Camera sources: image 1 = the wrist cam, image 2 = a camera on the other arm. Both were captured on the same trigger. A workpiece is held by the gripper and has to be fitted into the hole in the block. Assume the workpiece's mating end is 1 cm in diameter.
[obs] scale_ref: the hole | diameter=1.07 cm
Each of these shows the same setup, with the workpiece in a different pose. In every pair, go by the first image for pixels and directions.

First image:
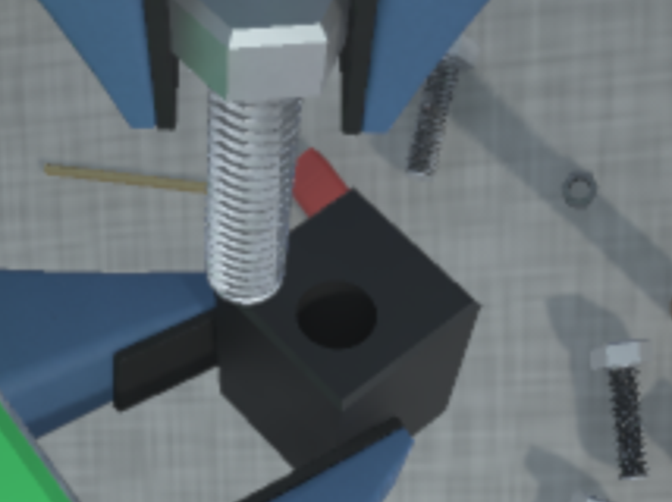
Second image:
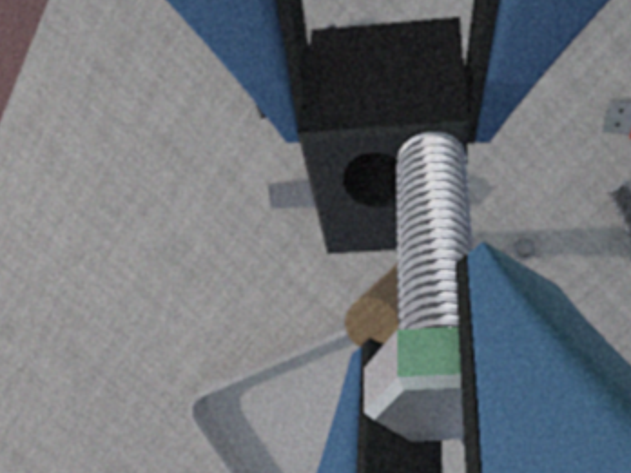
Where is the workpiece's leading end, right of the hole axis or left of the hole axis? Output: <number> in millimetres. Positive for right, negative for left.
-12
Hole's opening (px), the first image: (336, 314)
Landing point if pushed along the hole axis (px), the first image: (244, 303)
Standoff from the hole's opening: 6 mm

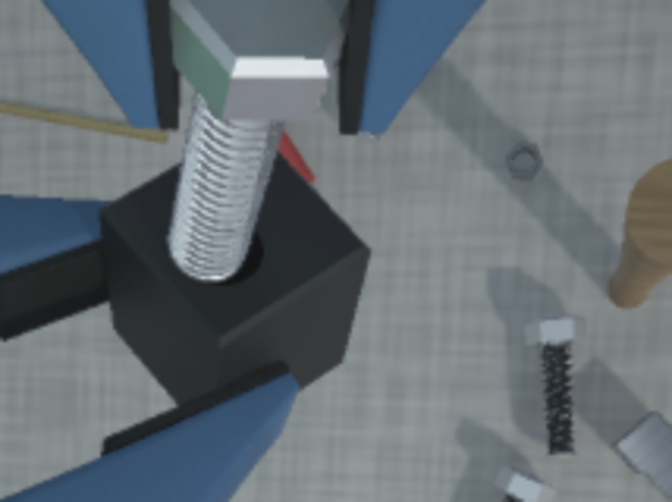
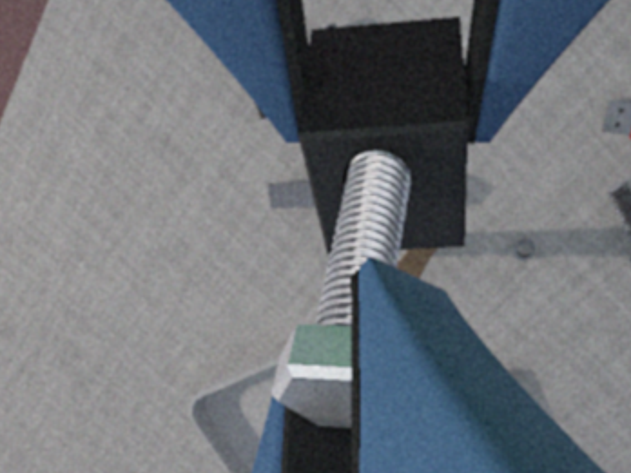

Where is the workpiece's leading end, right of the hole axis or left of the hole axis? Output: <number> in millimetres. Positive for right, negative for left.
-2
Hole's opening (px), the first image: (221, 249)
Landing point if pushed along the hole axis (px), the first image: (206, 251)
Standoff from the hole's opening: 1 mm
